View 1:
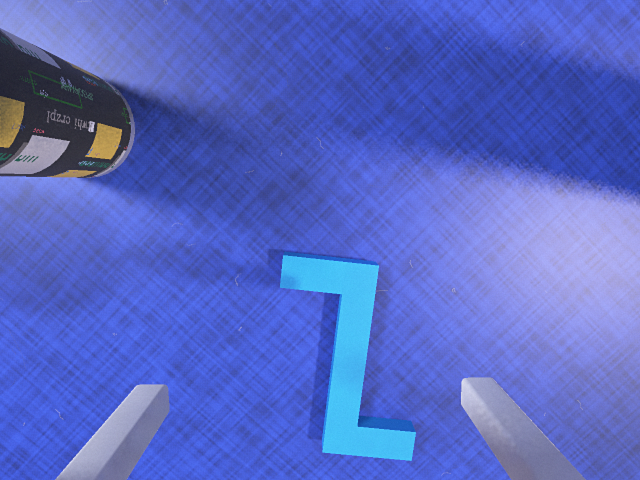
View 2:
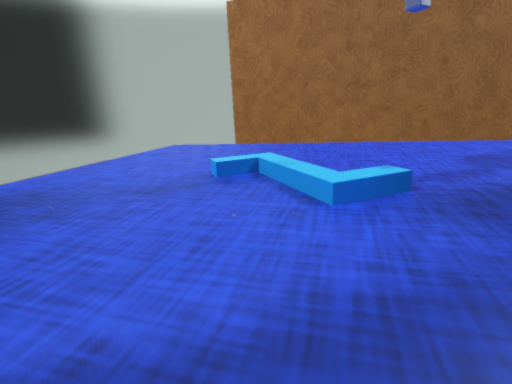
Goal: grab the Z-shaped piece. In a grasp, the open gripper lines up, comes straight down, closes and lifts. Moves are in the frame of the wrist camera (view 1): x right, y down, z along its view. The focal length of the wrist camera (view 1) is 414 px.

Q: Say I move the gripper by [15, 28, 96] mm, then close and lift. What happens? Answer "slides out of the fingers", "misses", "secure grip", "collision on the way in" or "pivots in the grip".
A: secure grip

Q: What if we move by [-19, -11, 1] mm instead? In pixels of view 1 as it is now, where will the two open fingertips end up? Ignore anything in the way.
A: [111, 364] and [401, 358]

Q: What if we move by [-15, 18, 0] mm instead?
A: [123, 454] and [414, 447]

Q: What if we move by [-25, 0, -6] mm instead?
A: [82, 404] and [386, 397]

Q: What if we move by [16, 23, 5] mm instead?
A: [222, 459] and [501, 452]

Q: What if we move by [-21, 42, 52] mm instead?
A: [166, 446] and [375, 441]

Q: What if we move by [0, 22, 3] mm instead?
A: [173, 461] and [457, 454]

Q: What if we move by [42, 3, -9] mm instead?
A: [300, 419] and [608, 412]

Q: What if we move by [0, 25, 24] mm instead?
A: [192, 438] and [439, 433]
